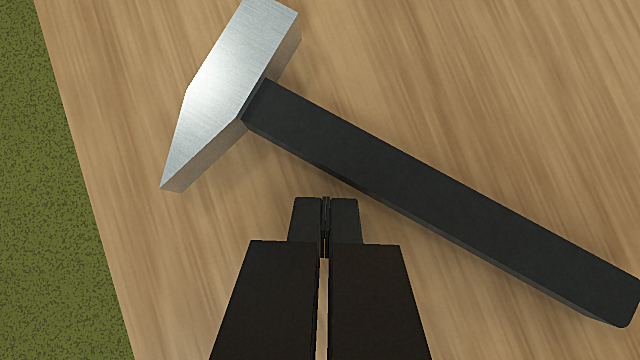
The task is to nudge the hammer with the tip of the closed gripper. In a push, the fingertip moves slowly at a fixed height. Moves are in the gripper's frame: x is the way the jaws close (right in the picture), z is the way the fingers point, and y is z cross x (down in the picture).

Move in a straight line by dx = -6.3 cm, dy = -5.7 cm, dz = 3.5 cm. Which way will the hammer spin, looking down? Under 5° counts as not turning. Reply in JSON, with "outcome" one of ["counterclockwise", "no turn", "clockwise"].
{"outcome": "clockwise"}

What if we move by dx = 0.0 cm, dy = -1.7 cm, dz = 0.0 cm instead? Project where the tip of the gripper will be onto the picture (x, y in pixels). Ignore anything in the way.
(326, 175)

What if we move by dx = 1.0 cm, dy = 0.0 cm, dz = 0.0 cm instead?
(347, 210)
